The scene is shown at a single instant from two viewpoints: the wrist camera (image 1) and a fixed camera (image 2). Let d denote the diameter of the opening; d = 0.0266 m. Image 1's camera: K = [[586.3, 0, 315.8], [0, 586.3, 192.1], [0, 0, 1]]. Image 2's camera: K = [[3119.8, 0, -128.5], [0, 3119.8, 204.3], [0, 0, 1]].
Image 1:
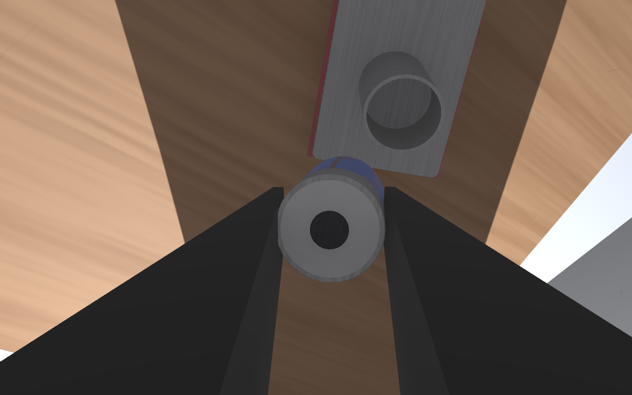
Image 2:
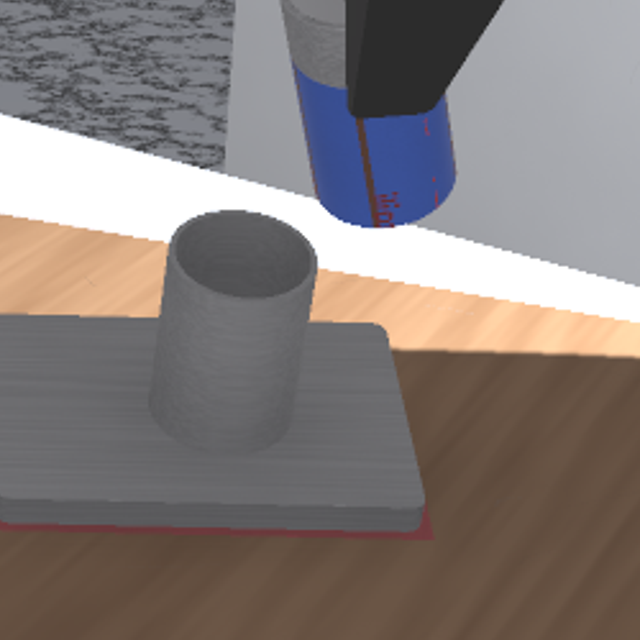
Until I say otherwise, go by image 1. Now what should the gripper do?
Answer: Swing the grasped battery's back end 17° farther from the camera, pivoting on its tip. Move the grasped battery 24.8 mm right and 11.9 mm closer to the camera. Then guide it straight in.
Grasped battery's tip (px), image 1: (342, 196)
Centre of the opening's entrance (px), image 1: (403, 114)
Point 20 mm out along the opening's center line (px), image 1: (410, 133)
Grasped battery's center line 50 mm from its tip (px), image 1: (329, 229)
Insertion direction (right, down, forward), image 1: [0.03, -0.42, 0.90]
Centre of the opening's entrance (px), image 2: (243, 255)
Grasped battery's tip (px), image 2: (384, 178)
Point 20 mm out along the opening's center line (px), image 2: (255, 172)
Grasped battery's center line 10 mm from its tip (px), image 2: (378, 140)
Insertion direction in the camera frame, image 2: [-0.05, 0.79, 0.61]
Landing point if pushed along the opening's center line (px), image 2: (359, 319)
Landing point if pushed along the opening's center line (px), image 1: (341, 157)
